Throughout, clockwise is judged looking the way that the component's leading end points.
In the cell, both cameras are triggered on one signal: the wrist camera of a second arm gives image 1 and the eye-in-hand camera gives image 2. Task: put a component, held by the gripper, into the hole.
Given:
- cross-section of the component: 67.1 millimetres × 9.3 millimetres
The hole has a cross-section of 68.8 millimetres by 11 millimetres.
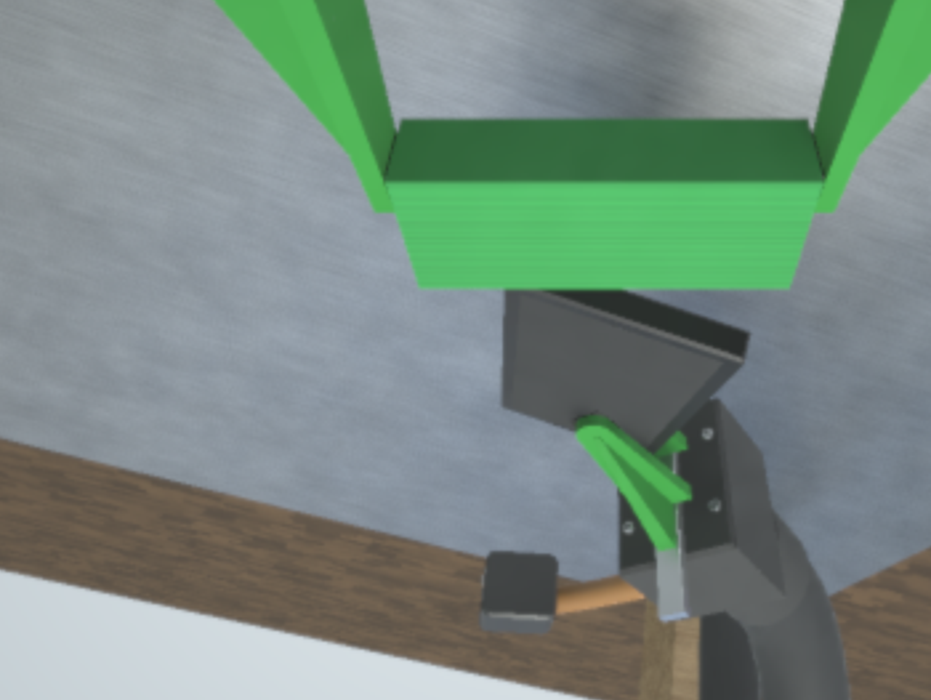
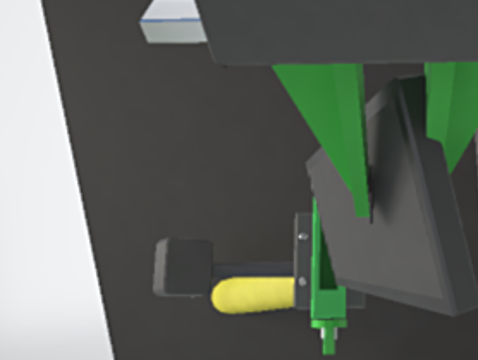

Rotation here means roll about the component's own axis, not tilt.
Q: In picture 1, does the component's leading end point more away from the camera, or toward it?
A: toward
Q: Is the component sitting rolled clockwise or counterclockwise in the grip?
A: counterclockwise
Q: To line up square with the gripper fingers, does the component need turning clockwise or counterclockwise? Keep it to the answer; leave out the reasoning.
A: clockwise
